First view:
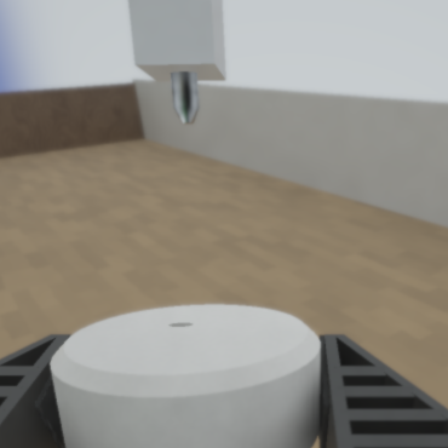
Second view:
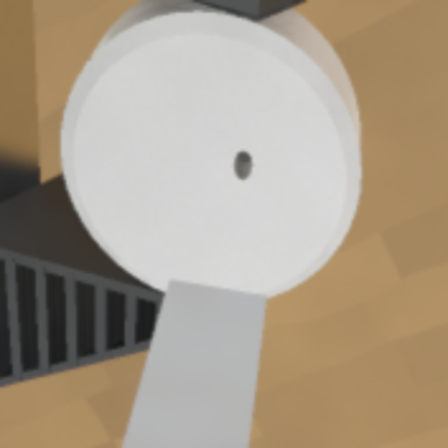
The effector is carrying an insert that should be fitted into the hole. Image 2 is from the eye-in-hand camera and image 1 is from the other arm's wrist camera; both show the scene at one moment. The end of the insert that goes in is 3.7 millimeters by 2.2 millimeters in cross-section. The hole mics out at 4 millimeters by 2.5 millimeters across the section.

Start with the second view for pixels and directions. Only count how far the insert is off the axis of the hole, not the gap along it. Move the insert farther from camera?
No
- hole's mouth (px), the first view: (181, 324)
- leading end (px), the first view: (187, 123)
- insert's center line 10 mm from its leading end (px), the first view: (181, 41)
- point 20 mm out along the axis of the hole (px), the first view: (169, 194)
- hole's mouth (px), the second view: (243, 165)
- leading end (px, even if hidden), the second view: (219, 300)
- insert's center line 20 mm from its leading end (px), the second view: (199, 403)
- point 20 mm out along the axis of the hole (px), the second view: (229, 233)
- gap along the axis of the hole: 29.5 mm
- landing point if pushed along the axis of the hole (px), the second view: (241, 191)
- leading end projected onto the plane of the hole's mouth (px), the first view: (202, 324)
